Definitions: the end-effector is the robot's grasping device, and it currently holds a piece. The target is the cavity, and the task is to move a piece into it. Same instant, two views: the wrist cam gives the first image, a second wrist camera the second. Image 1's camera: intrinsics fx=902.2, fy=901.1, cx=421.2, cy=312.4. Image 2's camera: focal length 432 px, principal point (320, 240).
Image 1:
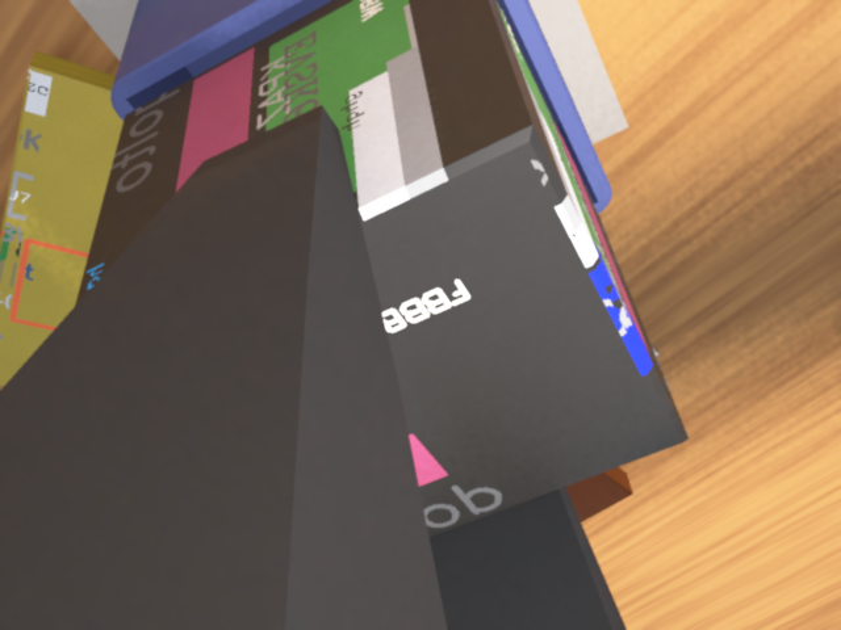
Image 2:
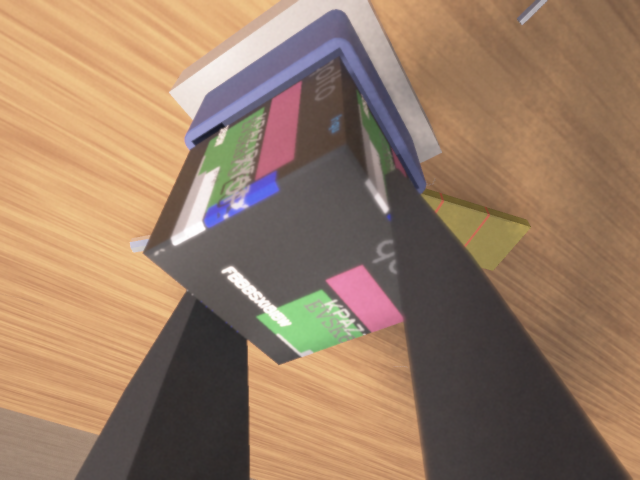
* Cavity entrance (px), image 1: (380, 154)
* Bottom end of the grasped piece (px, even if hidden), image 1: (380, 166)
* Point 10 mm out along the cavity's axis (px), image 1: (384, 193)
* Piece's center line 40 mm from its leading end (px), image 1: (402, 358)
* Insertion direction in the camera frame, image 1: [-0.10, -0.68, 0.72]
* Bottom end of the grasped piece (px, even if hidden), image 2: (309, 171)
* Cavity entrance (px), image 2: (309, 165)
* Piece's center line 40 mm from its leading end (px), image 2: (305, 261)
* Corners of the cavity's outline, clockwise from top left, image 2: (191, 141), (339, 46), (419, 188), (288, 249)
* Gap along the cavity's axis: 3.2 mm
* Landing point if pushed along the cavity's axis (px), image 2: (309, 166)
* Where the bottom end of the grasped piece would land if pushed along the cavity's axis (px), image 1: (378, 154)
